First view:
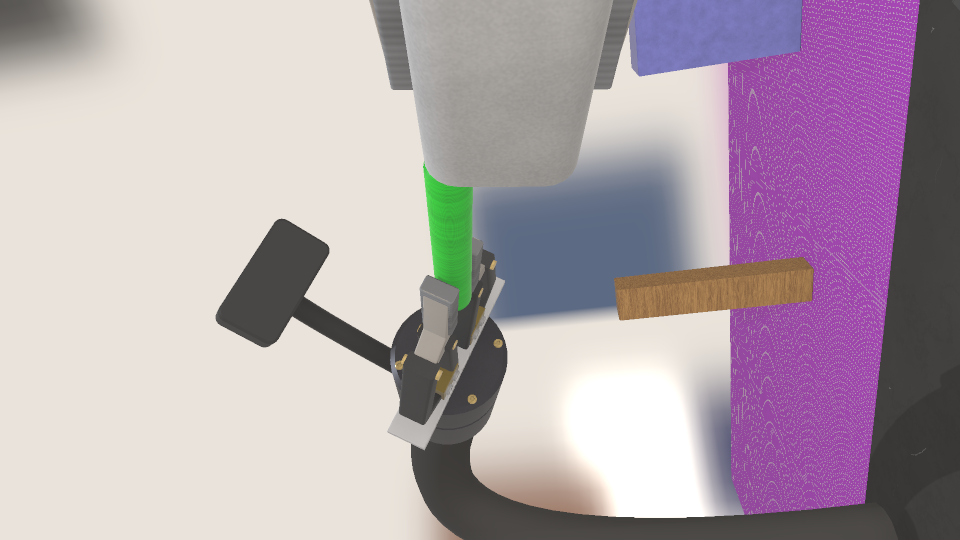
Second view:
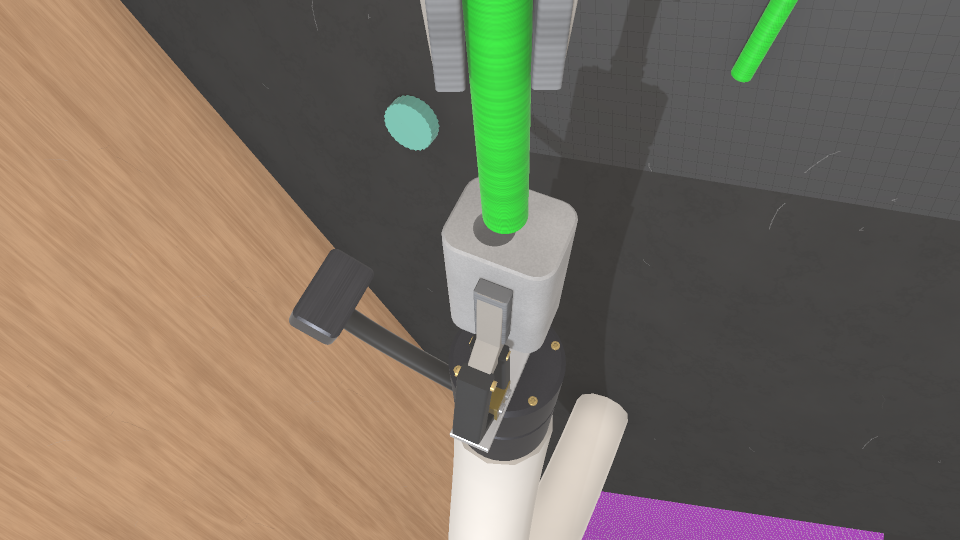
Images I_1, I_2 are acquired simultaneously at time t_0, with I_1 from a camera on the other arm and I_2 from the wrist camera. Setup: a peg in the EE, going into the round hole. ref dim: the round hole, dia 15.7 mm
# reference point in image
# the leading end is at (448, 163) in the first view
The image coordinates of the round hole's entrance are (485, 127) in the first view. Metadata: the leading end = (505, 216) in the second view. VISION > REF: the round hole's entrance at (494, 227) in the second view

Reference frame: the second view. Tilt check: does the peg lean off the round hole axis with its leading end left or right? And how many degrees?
Right, 2°

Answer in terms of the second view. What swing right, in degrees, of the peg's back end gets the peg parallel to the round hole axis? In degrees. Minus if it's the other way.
2

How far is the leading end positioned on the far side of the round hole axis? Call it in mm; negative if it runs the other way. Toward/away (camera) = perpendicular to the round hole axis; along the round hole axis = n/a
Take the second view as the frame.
-13

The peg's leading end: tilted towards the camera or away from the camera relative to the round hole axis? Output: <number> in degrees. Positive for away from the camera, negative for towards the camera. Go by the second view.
1
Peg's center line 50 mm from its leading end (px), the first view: (451, 248)
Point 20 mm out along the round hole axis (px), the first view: (485, 173)
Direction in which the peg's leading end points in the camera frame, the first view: [0.03, -0.45, -0.89]
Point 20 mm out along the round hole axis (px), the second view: (495, 195)
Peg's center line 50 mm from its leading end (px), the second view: (501, 105)
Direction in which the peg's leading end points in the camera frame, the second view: [0.05, 0.47, 0.88]
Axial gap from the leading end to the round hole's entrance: 27 mm
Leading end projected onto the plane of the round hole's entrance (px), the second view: (503, 259)
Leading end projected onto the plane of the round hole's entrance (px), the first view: (441, 101)

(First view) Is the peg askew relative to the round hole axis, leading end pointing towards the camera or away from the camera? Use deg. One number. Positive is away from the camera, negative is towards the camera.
2

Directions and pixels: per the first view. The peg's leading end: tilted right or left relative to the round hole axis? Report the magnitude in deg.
Right, 2°

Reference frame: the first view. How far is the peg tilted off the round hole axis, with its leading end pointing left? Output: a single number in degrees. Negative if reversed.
-2
